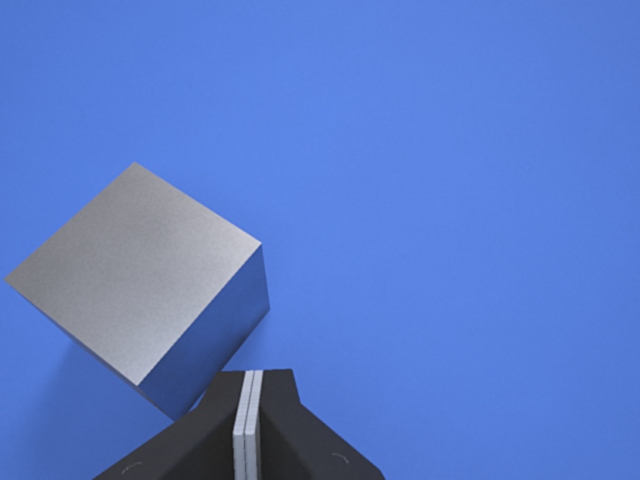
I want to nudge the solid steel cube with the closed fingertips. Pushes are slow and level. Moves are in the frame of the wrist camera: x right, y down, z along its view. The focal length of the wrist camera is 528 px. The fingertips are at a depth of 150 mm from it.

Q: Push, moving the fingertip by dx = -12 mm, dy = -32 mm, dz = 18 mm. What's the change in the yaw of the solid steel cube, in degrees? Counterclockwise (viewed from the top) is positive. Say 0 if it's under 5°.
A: 23

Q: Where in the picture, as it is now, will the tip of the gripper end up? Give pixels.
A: (223, 291)

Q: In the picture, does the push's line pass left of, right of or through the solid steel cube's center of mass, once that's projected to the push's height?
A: Right of it

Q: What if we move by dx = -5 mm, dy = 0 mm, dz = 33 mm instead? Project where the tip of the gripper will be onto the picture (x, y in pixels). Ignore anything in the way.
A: (252, 378)

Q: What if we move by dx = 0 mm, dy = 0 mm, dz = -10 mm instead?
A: (251, 423)
